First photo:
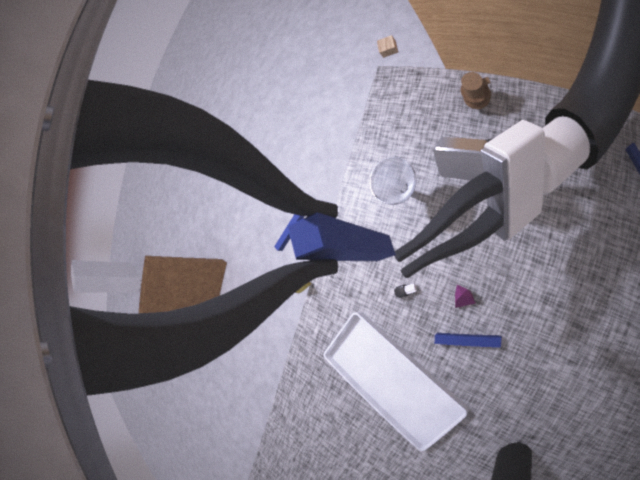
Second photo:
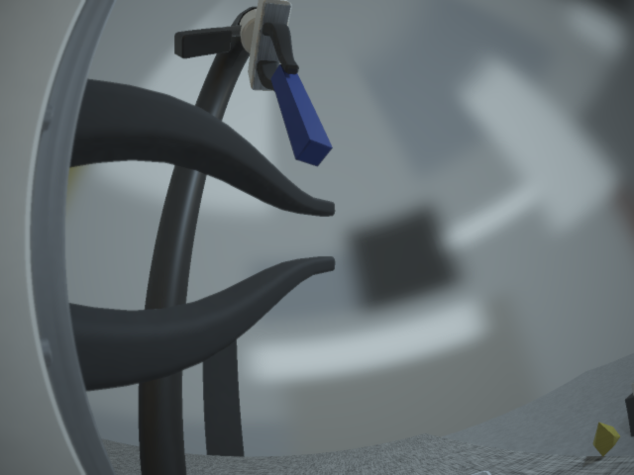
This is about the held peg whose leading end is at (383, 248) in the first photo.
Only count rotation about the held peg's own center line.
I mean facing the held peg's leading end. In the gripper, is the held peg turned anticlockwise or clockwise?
clockwise
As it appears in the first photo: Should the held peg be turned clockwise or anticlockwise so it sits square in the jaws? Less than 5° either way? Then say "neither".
clockwise
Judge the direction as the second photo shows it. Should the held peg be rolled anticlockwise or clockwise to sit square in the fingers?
anticlockwise
